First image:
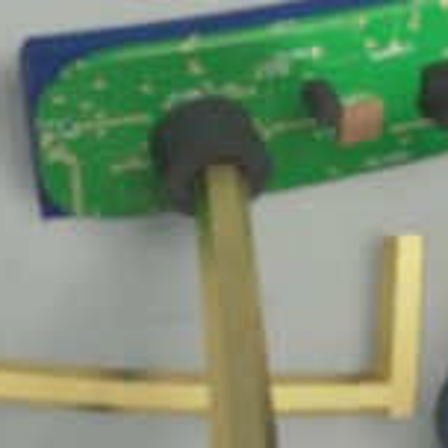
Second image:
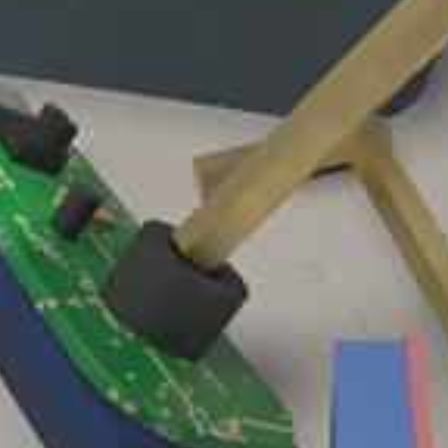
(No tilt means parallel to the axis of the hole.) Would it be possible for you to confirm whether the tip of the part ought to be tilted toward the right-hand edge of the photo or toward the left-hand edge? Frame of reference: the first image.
It ought to be tilted toward the left-hand edge.
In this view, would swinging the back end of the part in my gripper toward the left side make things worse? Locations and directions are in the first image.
Yes
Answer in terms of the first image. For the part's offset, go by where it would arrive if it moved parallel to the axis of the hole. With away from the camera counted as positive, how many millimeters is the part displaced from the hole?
-1 mm
